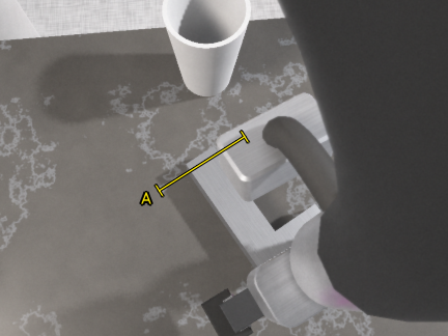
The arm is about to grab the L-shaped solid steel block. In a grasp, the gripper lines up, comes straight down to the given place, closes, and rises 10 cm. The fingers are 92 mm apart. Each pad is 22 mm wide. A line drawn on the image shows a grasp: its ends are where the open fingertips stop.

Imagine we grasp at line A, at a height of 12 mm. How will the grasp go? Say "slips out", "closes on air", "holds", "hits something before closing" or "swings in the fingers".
swings in the fingers
